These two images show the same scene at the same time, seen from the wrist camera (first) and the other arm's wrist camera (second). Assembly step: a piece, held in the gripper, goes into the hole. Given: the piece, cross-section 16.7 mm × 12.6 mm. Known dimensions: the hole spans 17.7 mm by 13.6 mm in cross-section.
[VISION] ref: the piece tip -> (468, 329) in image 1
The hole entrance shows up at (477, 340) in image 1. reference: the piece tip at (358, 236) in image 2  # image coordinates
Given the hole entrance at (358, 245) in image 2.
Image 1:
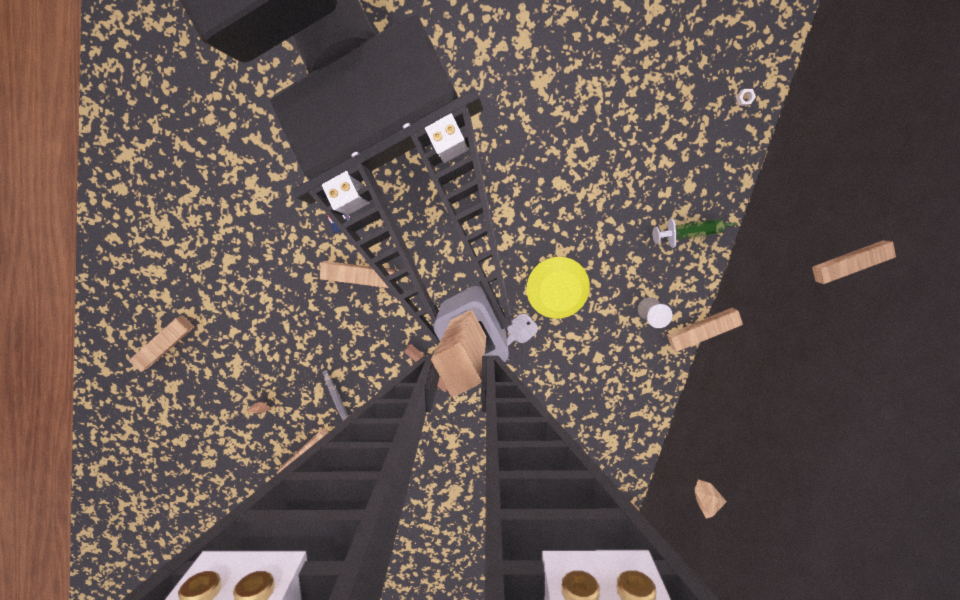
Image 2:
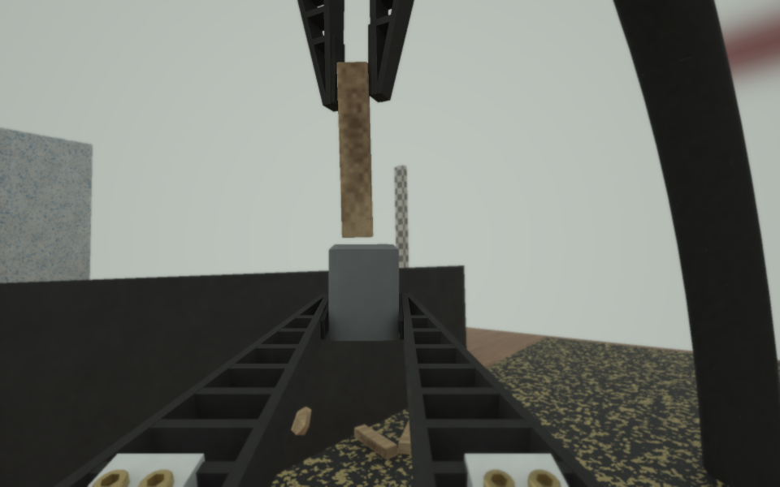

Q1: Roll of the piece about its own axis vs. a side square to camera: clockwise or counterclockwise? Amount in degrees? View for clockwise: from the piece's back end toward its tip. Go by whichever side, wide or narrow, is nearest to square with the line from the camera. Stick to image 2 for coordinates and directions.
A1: Clockwise, 4°

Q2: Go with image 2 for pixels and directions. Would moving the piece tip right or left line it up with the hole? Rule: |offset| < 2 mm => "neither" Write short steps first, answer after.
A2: Tip at (358, 236), hole at (358, 245)
Gap along the axis ≈ 3.6 mm
Pushed straight in, it lands at (358, 245)
Its miss has a component of 0.0 px left
Scale that way ≈ 2.26 px/mm
Offset = 0.0 / 2.26 = 0.0 mm
Answer: neither

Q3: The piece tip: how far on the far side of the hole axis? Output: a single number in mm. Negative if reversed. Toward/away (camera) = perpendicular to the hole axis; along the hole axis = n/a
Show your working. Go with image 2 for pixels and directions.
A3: Image 2: tip at (358, 236), hole at (358, 245)
Image 1: tip at (468, 329), hole at (477, 340)
Let g be the gap along the axis, d the offset away from image 2's camera, and s the offset to the right in image 2
s ≈ 0.0 mm
In image 2 it looks 3.9 mm out along the axis: 1.0 g - 0.04 d = 3.9
In image 1 it looks -5.4 mm out along the axis: 0.33 g + 0.78 d + 0.53 s = -5.4
Solving: g = 3.6 mm, d = -8.4 mm
Answer: -8.4

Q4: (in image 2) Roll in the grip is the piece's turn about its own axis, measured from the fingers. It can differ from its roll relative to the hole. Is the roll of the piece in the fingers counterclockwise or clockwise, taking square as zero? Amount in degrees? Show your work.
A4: Across its tip, its midline runs from (343, 237) to (372, 236)
Square in the fingers, that would run from (345, 236) to (371, 236)
So it's rolled about 27° counterclockwise
Answer: Counterclockwise, 27°

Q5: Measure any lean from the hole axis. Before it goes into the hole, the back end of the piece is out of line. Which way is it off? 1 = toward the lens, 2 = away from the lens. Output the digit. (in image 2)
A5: 1

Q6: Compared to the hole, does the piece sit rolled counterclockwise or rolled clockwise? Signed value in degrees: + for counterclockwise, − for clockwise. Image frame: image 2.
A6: 0

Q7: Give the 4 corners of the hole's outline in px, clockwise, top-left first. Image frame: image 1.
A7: (457, 331), (480, 319), (496, 348), (473, 360)

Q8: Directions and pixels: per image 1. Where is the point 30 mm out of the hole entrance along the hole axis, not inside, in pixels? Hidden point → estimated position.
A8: (476, 361)

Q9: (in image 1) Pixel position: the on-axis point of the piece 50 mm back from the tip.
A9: (460, 355)

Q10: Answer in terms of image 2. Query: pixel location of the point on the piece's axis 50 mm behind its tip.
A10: (355, 119)

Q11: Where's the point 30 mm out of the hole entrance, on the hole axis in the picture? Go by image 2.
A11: (358, 180)

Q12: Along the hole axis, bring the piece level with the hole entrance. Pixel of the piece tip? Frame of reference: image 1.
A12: (468, 327)
